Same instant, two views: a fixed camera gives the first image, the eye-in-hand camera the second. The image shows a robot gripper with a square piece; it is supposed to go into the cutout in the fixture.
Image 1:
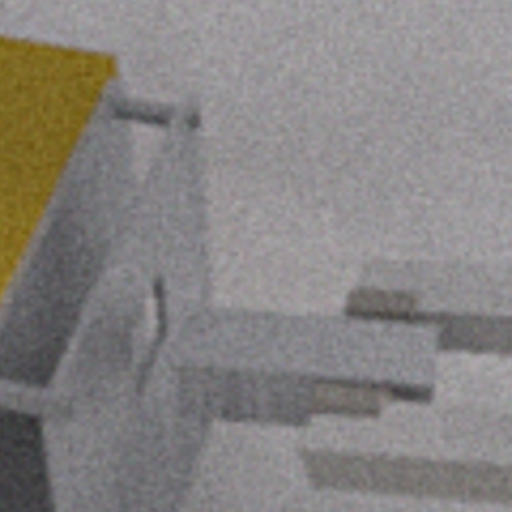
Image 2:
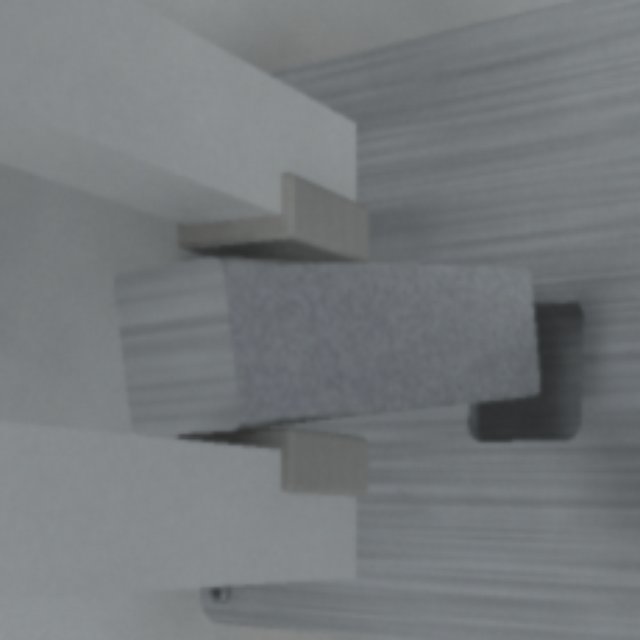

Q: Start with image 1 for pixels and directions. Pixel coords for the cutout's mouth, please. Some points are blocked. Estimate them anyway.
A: (149, 334)
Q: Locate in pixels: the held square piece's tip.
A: (179, 360)
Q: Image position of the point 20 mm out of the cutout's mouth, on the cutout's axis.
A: (242, 352)
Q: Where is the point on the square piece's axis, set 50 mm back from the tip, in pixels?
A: (422, 380)
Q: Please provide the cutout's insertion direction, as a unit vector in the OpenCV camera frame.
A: [-0.97, -0.18, 0.15]
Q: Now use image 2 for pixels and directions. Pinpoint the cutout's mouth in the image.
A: (524, 372)
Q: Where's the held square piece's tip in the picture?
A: (484, 336)
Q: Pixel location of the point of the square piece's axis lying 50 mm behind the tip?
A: (193, 349)
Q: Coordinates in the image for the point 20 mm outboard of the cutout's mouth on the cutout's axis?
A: (434, 355)
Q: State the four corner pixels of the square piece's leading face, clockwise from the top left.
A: (430, 279), (529, 265), (541, 395), (442, 402)
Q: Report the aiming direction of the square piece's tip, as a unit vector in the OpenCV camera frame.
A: [0.55, -0.15, 0.82]
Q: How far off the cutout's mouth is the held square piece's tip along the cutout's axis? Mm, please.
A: 7.7 mm
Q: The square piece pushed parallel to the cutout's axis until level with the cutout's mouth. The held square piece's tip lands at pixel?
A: (517, 343)
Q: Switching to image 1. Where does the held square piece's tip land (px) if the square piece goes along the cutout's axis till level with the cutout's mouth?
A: (143, 353)
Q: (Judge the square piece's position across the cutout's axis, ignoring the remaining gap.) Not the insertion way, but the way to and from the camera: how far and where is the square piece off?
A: 1.6 mm too close to the camera
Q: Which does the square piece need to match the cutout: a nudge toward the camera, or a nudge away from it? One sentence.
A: It needs a nudge away from the camera.
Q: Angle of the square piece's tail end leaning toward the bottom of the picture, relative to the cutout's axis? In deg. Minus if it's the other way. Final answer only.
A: -6.3
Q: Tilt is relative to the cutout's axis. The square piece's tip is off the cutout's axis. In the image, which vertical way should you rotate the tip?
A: Up
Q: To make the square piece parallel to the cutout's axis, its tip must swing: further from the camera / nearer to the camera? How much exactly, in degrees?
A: Further, 6.4°
